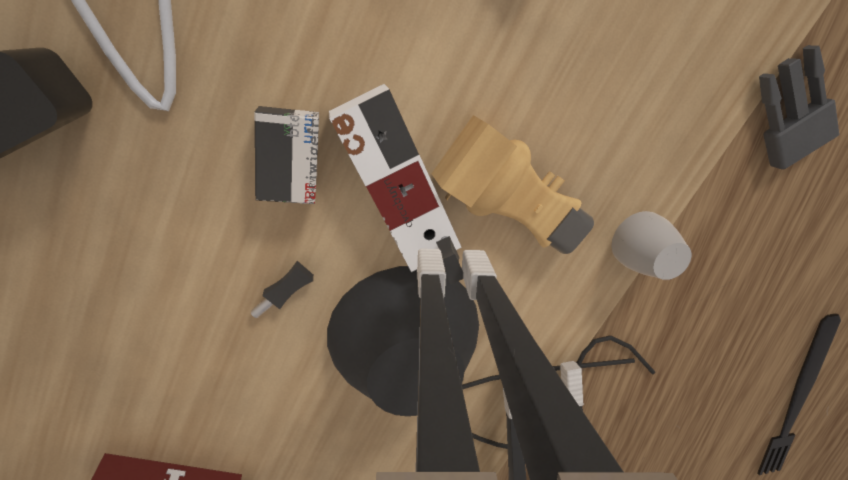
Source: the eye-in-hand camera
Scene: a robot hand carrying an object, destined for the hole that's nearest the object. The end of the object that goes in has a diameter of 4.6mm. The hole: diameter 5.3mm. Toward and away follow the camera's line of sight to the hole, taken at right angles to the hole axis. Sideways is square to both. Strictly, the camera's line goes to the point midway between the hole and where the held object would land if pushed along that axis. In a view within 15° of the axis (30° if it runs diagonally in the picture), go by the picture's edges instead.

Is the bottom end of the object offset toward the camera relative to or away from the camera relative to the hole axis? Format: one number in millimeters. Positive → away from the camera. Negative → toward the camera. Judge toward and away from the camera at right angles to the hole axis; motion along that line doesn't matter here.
5.9

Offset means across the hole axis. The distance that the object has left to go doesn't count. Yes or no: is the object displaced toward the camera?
No

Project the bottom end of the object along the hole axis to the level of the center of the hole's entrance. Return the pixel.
[445, 240]

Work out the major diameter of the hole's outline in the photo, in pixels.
13 px

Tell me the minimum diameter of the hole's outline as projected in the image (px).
11 px

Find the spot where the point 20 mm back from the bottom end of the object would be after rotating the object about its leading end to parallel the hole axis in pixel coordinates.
[457, 262]

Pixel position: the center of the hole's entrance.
[429, 234]

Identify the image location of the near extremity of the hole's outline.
[426, 229]

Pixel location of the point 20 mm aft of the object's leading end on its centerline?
[449, 258]

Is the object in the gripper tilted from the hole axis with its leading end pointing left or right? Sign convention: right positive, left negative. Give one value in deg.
5

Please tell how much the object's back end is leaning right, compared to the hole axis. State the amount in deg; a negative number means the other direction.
-5

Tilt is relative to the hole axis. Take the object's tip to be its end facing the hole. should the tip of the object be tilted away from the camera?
no

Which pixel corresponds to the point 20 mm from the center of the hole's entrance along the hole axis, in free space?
[440, 255]

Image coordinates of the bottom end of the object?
[445, 240]

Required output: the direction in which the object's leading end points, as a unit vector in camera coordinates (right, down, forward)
[-0.04, -0.32, 0.95]

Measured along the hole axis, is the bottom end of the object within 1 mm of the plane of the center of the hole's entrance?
yes
